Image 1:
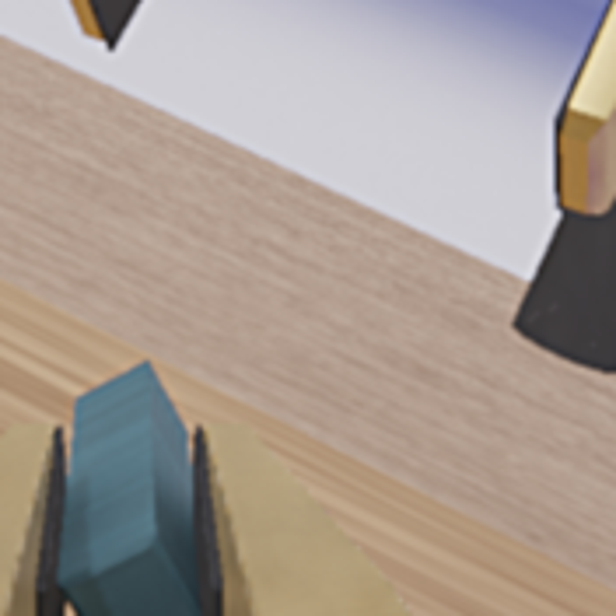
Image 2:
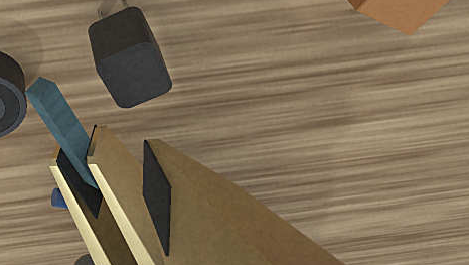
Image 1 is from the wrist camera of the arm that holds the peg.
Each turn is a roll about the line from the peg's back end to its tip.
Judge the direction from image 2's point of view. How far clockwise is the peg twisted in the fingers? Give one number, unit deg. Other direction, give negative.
28
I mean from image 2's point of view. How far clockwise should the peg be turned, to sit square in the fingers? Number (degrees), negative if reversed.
-28
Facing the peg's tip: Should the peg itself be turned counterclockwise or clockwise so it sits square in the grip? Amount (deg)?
28 degrees counterclockwise
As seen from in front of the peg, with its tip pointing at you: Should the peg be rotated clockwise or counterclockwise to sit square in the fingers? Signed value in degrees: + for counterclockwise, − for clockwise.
28
